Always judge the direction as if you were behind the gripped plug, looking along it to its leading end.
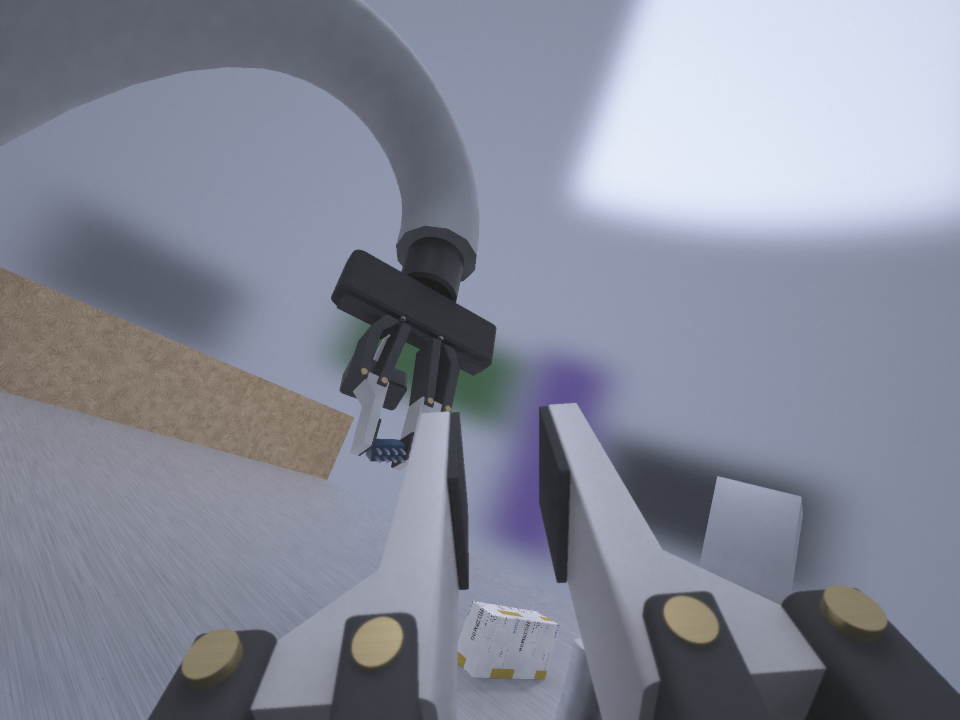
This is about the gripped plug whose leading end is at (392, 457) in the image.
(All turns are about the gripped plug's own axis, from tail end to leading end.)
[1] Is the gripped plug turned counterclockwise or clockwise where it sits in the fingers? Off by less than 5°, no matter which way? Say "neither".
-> clockwise
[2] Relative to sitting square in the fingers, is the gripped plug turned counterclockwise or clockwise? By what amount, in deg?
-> clockwise, 19°
